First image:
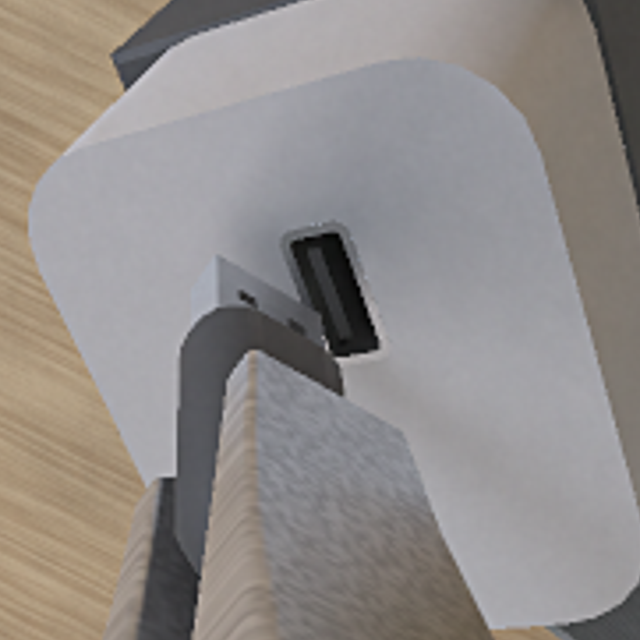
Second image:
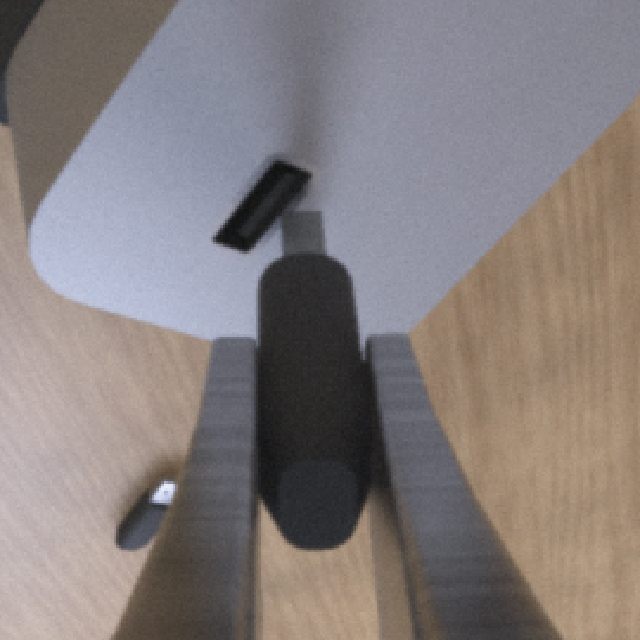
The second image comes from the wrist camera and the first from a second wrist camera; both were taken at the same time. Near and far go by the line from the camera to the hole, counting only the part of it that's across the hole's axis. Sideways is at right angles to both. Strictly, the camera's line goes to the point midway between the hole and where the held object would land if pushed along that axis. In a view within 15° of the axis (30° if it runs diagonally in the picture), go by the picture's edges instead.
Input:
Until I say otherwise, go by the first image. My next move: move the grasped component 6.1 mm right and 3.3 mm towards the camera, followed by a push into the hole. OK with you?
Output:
No. Tilt the grasped component's rear end 17 degrees left and 12 degrees away from the camera, pivoting on its tip. Twist it 35 degrees clockwise, as seen from its rear end. Then make that move, and guide it straight in.
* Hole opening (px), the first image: (336,296)
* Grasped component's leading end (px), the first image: (257,301)
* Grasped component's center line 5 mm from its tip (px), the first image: (258,328)
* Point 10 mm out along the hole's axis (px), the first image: (304,350)
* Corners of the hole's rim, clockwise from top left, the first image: (287,241), (339,229), (383,349), (333,358)
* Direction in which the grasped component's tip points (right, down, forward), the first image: [-0.03, -0.63, 0.77]
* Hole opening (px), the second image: (261,207)
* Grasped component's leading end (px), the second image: (302,258)
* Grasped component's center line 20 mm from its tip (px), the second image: (308,355)
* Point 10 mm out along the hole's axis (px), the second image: (284,270)
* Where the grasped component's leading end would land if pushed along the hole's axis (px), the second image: (295,240)
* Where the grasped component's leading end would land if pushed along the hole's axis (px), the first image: (267,286)

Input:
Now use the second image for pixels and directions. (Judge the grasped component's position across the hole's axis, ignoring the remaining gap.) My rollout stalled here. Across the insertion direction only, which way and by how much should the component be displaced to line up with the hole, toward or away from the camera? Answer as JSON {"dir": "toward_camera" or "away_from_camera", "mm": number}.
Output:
{"dir": "toward_camera", "mm": 6.5}

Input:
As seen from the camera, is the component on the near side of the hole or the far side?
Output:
far
